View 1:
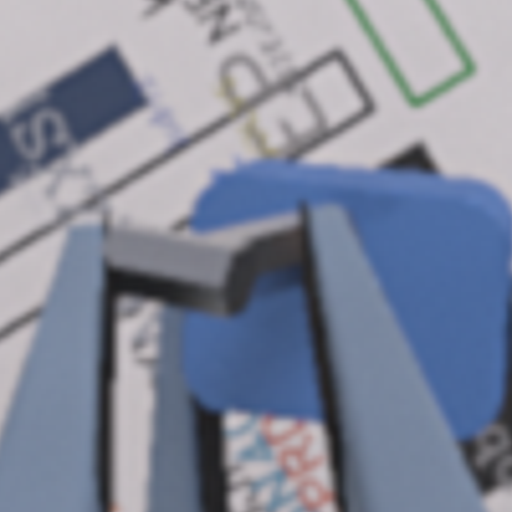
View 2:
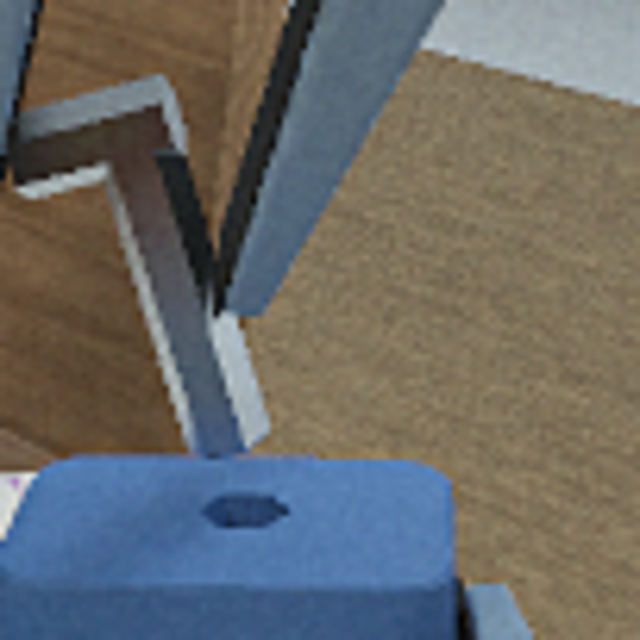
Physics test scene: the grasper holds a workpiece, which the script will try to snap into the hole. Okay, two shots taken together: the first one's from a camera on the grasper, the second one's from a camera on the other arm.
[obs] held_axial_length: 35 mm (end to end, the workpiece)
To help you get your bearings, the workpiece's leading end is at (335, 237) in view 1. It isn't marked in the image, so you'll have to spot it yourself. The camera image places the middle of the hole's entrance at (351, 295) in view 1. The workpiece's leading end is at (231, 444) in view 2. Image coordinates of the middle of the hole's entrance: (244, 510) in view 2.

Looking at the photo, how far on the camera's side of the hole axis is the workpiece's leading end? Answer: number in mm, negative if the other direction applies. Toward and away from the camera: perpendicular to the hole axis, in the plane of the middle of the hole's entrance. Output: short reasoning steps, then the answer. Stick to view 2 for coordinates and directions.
View 2: tip at (231, 444), hole at (244, 510)
View 1: tip at (335, 237), hole at (351, 295)
Let g be the gap along the axis, d the offset away from view 2's camera, and s the offset to the right in view 2
s ≈ -1.1 mm
In view 2 it looks 5.9 mm out along the axis: 0.92 g + 0.4 d = 5.9
In view 1 it looks -3.9 mm out along the axis: 0.25 g - 0.75 d - 0.61 s = -3.9
Solving: g = 3.3 mm, d = 7.2 mm
Final answer: -7.2
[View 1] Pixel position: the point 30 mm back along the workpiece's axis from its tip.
(209, 273)
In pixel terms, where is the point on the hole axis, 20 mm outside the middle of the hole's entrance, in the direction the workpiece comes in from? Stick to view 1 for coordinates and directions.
(321, 332)
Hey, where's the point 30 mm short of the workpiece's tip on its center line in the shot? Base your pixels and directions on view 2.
(133, 135)
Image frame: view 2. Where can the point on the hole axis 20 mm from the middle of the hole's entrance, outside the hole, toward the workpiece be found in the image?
(240, 292)
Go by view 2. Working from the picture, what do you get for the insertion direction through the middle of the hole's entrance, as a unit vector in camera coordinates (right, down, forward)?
[0.02, 0.98, 0.19]
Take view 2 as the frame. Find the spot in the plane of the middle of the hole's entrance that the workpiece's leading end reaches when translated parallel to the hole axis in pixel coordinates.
(232, 478)
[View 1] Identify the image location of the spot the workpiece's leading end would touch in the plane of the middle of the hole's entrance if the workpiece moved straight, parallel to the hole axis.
(340, 233)
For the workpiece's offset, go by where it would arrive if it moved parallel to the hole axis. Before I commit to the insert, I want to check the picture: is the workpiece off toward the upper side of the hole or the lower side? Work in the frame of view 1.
It's off toward the upper side in the picture.
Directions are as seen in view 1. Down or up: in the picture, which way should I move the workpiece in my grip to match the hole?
down
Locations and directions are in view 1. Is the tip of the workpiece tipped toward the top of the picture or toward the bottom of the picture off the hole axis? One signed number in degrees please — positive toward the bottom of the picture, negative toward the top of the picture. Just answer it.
2
